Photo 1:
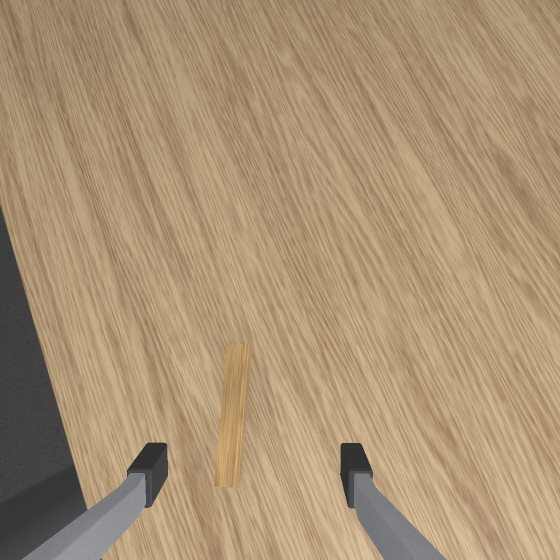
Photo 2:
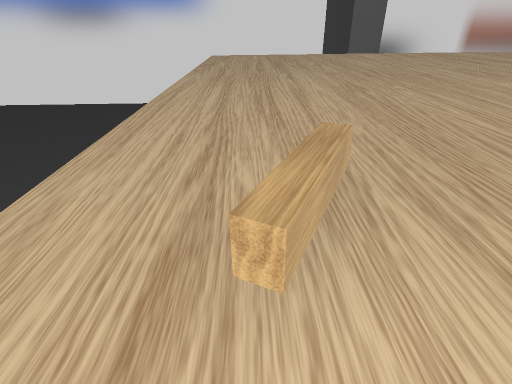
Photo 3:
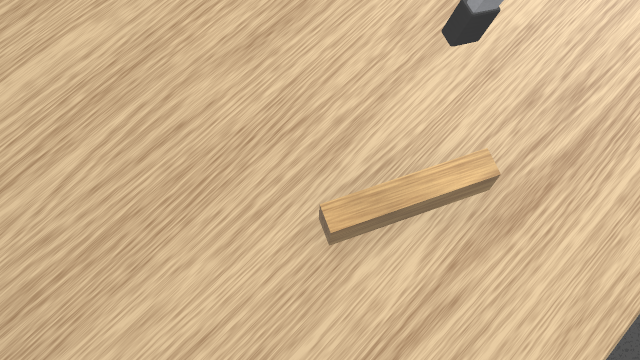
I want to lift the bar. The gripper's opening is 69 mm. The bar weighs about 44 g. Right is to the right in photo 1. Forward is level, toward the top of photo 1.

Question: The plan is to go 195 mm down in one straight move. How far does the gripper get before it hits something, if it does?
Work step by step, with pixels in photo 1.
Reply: Path of the gripper's tip: (253, 459) to (272, 396)
Height above the table: 212 mm to 17 mm
After 182 mm, a finger hits the bar at (232, 405).
Answer: About 182 mm
